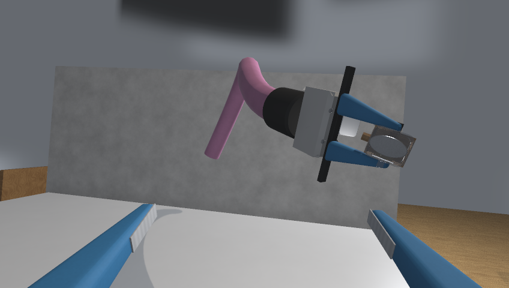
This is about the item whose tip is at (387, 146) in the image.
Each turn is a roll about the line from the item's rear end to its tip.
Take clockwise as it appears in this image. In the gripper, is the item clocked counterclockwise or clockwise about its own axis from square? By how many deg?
Clockwise, 6 degrees

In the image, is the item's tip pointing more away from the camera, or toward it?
Toward
